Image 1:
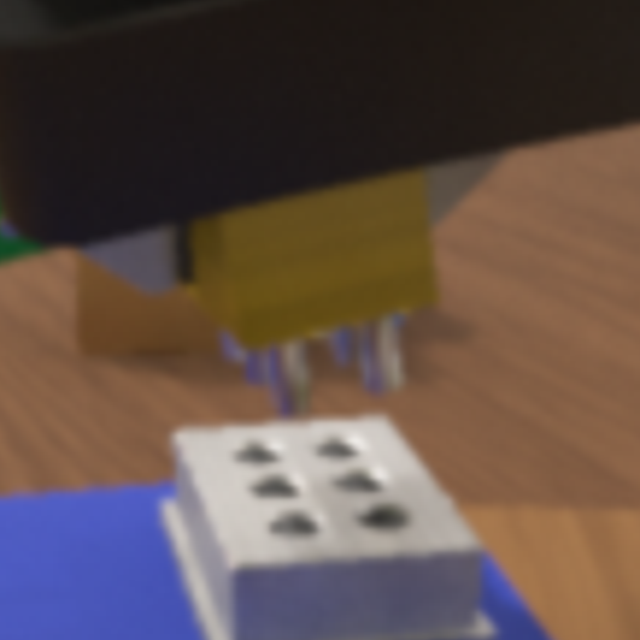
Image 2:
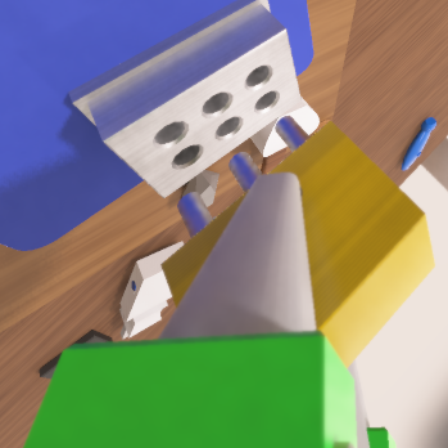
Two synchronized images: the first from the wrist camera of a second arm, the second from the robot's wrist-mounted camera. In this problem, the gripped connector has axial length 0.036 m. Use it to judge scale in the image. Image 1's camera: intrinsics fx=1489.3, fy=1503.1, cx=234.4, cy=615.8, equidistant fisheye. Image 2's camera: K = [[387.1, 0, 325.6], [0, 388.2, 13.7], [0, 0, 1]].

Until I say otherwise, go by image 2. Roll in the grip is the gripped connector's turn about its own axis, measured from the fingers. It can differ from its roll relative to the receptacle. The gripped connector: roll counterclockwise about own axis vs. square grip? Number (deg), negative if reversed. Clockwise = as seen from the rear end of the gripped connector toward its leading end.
5
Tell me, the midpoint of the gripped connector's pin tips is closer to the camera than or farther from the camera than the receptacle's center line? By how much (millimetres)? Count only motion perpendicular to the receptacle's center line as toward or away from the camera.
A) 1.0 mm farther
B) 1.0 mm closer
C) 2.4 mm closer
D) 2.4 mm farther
C
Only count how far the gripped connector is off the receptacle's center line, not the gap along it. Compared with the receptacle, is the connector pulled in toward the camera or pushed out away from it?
Pulled in
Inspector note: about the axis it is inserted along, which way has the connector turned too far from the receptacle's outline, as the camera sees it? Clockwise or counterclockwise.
counterclockwise
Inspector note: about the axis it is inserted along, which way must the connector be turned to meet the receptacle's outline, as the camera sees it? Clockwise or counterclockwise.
clockwise
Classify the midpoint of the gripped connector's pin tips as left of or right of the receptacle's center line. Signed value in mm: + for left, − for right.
2.3
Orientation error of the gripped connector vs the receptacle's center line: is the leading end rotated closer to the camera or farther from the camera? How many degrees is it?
farther, 10 degrees
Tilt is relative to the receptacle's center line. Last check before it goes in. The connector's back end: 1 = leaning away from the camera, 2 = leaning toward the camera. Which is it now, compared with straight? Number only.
2
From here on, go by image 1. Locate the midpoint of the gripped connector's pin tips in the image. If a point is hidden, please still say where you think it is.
[309, 367]
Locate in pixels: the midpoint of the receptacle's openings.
[317, 482]
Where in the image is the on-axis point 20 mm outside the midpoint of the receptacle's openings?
[321, 345]
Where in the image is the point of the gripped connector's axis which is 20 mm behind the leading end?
[285, 223]
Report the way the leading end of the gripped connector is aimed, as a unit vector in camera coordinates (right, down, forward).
[0.17, 0.84, 0.51]
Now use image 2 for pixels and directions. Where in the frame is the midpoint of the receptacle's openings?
[223, 117]
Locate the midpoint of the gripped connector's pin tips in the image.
[249, 174]
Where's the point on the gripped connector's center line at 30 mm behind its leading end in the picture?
[331, 297]
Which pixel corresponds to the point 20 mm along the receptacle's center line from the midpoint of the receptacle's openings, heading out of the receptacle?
[265, 178]
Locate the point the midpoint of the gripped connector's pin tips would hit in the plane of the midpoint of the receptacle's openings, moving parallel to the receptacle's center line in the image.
[212, 118]
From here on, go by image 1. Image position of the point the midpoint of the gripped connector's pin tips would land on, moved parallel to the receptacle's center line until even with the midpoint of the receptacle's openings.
[305, 491]
